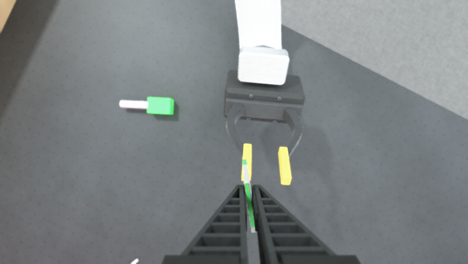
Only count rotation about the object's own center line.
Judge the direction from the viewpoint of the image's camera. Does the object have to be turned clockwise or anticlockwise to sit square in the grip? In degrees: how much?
8.5° clockwise

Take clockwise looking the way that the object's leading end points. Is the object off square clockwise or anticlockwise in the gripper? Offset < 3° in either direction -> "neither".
Anticlockwise

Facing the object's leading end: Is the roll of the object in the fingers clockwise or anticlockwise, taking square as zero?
Clockwise

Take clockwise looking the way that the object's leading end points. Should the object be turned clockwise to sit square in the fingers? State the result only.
Yes
